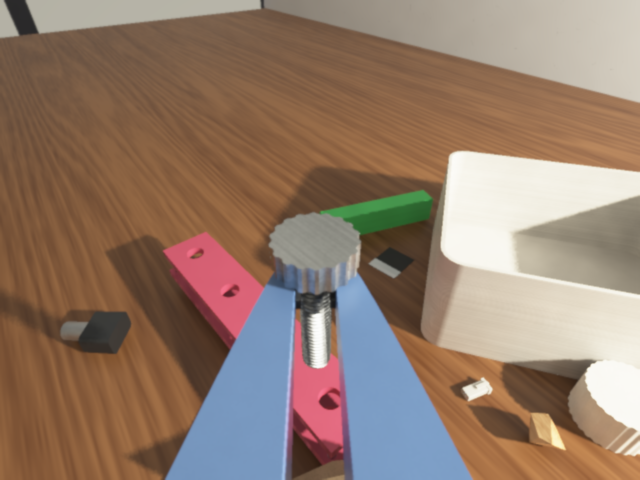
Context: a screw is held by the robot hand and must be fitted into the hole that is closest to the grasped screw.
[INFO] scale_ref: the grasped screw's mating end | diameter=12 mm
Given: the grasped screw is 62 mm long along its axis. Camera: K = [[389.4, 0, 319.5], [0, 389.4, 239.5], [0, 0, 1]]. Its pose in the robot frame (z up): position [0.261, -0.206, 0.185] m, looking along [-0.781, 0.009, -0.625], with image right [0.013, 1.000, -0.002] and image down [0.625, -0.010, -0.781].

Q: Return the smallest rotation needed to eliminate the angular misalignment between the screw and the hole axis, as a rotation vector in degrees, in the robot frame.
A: [0, 0, 0]

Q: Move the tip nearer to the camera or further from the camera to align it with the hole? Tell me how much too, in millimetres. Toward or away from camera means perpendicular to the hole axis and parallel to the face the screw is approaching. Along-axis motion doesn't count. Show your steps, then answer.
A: Tip at [316, 356], hole at [330, 398]
Gap along the axis ≈ 53.9 mm
Pushed straight in, it lands at [317, 420]
Its miss has a component of 22.6 px nearer to the camera
Scale that way ≈ 1.88 px/mm
Offset = 22.6 / 1.88 = 12.0 mm
So: Further, 12.0 mm

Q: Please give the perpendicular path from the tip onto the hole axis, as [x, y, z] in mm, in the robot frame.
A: [-11.8, 6.9, 0.0]

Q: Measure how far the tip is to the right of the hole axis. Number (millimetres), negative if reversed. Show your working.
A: Tip at [316, 356], hole at [330, 398]
Gap along the axis ≈ 53.9 mm
Pushed straight in, it lands at [317, 420]
Its miss has a component of 12.8 px to the left
Scale that way ≈ 1.95 px/mm
Offset = 12.8 / 1.95 = 6.6 mm
So: -6.6

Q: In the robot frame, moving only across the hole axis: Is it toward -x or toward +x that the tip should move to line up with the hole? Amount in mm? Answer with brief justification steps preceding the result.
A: Move to the right ≈ 6.6 mm, along [0.03, 1.00, 0.00]
Move further from the camera ≈ 12.0 mm, along [-1.00, 0.03, 0.00]
x: 6.6 × 0.03 + 12.0 × -1.0 = -11.8 mm
So: -x, 11.8 mm

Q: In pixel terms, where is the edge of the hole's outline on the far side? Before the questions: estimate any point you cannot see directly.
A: [330, 387]

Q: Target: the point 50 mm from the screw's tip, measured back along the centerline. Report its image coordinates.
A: [315, 267]

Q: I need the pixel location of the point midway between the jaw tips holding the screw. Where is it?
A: [314, 259]

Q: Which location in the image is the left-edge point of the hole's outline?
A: [318, 398]

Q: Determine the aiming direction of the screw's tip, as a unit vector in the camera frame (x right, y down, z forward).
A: [0.00, 0.78, 0.62]

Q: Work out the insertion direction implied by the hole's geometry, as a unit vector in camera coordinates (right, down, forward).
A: [0.00, 0.78, 0.62]
